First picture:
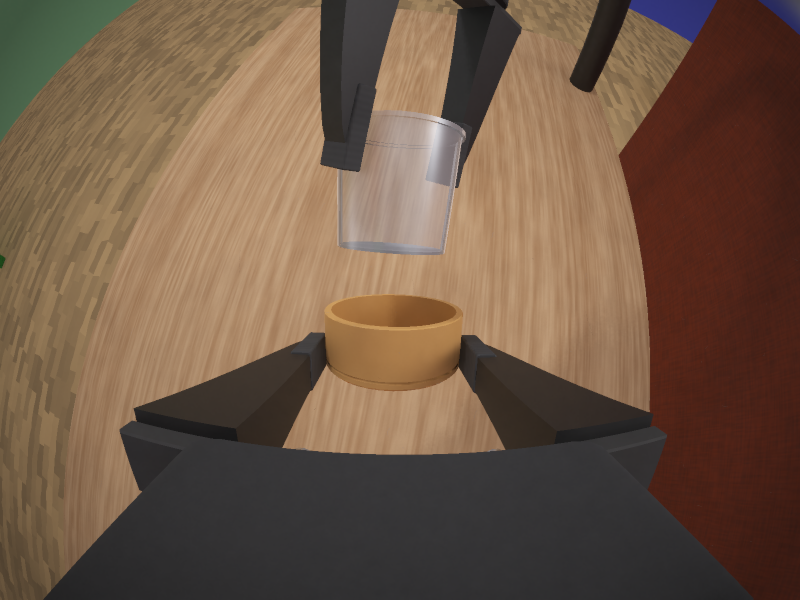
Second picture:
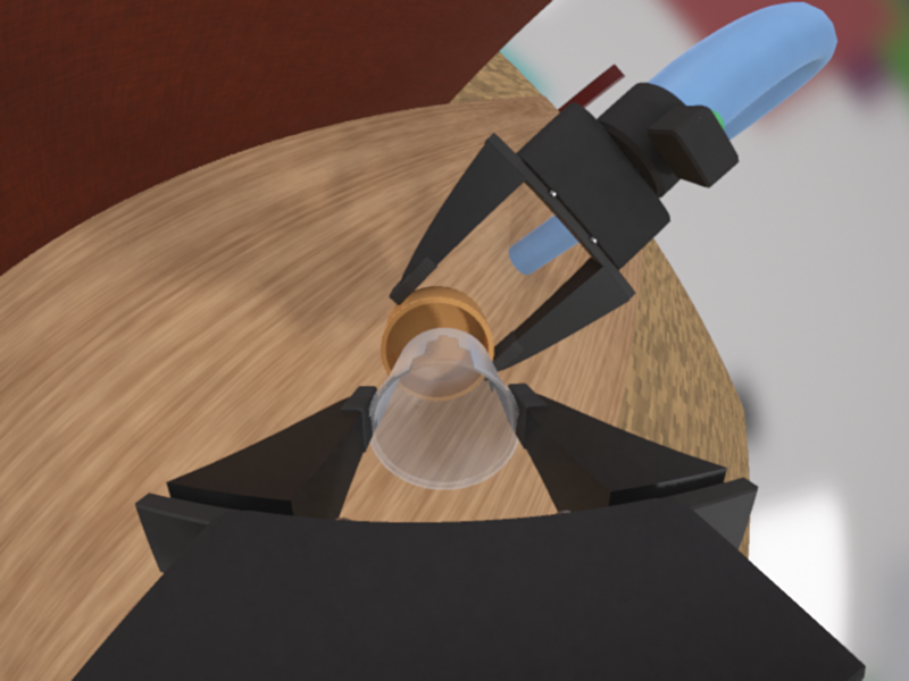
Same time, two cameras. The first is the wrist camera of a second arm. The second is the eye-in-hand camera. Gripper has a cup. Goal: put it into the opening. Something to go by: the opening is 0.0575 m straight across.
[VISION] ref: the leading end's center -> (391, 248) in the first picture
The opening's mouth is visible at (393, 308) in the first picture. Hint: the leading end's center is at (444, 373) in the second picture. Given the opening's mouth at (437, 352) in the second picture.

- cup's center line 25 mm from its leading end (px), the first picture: (395, 191)
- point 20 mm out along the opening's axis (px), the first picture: (394, 265)
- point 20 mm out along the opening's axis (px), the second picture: (437, 368)
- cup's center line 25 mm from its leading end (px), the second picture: (444, 397)
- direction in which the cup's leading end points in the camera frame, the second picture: [-0.01, -0.31, 0.95]
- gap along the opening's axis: 27.7 mm
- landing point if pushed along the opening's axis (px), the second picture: (443, 350)
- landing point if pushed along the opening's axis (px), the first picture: (390, 309)
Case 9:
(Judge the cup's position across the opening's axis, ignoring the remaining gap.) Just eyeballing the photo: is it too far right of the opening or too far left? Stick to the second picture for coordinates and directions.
It's too far right.
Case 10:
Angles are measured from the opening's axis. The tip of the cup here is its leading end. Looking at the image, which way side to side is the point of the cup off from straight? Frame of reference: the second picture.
Right
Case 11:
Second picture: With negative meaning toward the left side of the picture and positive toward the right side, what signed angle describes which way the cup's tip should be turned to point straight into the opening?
-2°
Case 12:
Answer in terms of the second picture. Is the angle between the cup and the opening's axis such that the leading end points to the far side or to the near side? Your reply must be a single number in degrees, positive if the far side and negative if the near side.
+3
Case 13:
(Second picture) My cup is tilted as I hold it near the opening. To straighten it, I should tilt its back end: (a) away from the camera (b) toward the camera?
a
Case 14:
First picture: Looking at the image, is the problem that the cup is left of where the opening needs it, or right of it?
It's left of it.
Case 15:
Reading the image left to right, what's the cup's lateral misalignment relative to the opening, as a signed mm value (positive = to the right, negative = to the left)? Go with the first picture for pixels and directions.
-1.7 mm
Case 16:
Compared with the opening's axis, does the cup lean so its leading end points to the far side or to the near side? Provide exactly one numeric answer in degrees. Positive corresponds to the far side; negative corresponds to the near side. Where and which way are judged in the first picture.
+1
